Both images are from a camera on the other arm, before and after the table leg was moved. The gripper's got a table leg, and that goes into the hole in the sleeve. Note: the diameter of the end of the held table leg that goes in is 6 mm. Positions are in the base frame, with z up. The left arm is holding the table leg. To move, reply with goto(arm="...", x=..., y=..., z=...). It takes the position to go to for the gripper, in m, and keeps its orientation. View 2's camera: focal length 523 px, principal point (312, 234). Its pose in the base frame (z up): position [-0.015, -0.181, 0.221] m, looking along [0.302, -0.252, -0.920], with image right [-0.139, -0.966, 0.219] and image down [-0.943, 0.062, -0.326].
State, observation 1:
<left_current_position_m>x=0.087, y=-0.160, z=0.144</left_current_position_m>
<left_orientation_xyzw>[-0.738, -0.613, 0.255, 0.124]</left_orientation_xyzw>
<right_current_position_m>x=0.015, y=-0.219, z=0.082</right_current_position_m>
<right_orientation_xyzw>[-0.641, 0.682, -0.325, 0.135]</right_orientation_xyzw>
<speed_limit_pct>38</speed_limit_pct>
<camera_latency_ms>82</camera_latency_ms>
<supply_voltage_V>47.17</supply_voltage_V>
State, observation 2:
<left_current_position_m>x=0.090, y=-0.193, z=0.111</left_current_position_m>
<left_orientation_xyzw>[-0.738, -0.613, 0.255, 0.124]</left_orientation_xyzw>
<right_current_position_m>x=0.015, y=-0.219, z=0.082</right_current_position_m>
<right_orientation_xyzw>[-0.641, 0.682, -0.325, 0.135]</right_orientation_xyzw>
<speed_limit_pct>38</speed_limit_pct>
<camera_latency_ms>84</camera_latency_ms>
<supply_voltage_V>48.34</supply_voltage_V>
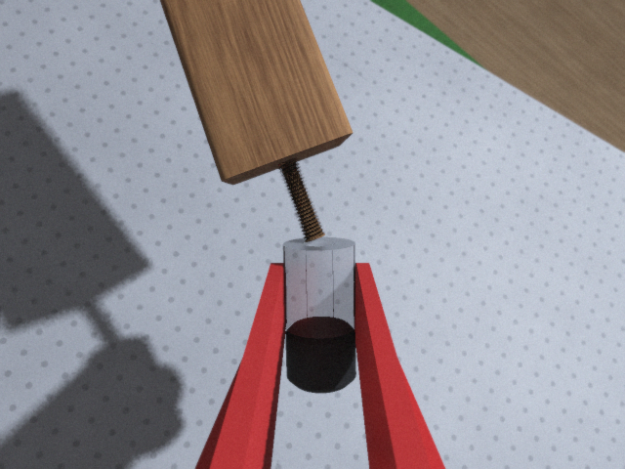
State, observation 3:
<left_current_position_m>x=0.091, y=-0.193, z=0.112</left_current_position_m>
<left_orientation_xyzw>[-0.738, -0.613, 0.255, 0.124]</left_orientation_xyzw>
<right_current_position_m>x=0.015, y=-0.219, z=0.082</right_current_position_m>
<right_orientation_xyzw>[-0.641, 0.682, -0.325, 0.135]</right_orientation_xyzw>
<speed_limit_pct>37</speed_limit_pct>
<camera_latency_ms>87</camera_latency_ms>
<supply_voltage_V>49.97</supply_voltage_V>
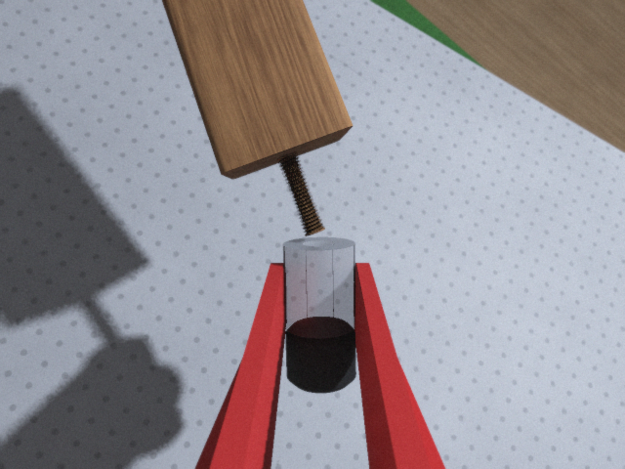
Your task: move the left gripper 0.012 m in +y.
goto(arm="left", x=0.091, y=-0.181, z=0.112)
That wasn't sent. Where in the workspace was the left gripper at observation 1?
x=0.087, y=-0.160, z=0.144
